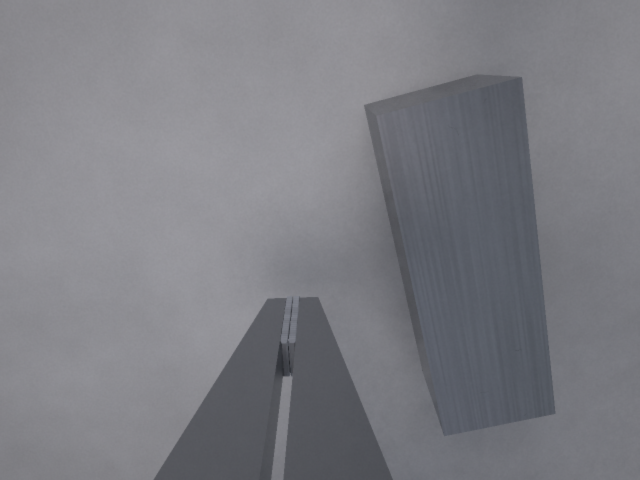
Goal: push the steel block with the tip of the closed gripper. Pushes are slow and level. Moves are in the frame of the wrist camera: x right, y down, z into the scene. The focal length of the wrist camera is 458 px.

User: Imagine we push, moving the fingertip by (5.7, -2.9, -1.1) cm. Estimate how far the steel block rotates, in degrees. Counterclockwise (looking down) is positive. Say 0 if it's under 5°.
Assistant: -36
